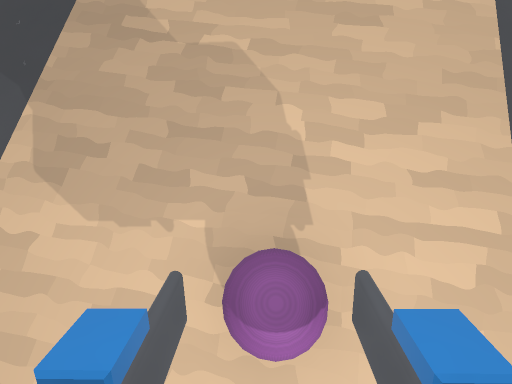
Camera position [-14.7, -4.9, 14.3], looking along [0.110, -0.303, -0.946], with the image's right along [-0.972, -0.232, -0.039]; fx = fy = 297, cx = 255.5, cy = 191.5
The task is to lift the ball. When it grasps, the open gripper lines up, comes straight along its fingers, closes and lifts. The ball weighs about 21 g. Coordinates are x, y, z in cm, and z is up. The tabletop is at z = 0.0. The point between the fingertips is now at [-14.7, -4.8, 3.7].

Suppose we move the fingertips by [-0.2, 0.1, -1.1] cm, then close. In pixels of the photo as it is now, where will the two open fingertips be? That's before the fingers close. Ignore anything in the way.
[199, 299] and [350, 299]

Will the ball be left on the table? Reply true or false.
false

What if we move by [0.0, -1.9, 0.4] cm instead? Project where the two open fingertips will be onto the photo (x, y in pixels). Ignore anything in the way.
[199, 239] and [363, 237]

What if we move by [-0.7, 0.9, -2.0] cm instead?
[208, 324] and [352, 325]

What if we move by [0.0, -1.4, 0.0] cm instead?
[197, 257] and [357, 256]

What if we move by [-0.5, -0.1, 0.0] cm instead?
[201, 296] and [369, 296]
